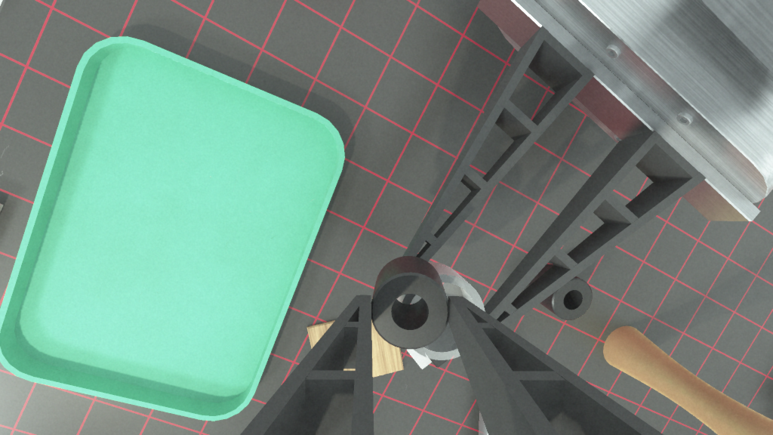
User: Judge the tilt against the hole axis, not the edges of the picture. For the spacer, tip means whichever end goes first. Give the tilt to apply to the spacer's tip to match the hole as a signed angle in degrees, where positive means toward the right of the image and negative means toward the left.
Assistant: -4°
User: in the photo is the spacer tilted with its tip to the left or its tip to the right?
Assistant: right
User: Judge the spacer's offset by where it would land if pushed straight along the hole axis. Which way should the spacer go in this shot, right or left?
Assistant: It should go right.
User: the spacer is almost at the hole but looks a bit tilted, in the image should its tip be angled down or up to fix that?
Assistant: its tip should be angled down.
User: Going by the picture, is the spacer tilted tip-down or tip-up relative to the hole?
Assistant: tip-up
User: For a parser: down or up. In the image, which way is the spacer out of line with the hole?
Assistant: up
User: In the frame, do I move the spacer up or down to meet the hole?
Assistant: down
